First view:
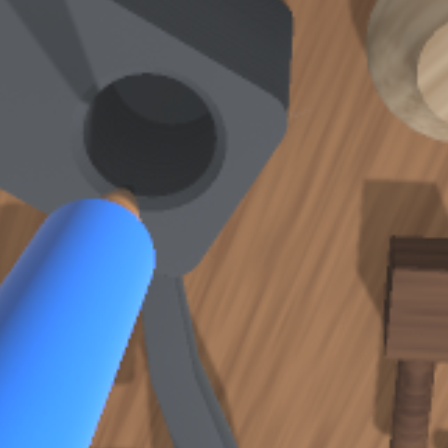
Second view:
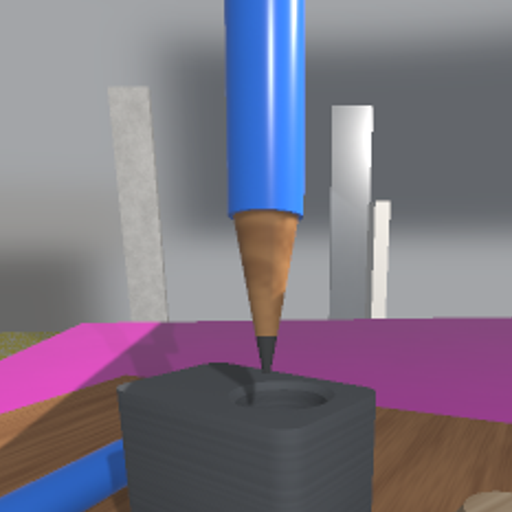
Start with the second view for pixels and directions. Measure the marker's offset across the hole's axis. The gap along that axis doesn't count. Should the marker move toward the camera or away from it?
away

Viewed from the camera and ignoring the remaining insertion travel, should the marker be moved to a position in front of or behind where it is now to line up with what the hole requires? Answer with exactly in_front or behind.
behind

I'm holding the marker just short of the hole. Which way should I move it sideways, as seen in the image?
Right.

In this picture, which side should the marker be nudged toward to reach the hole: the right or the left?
It should be nudged toward the right.

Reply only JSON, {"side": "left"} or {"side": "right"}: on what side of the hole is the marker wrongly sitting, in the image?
{"side": "left"}

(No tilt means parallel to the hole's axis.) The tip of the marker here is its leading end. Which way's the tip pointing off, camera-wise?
Toward the camera.

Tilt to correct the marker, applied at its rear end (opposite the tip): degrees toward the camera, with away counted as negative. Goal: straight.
9°
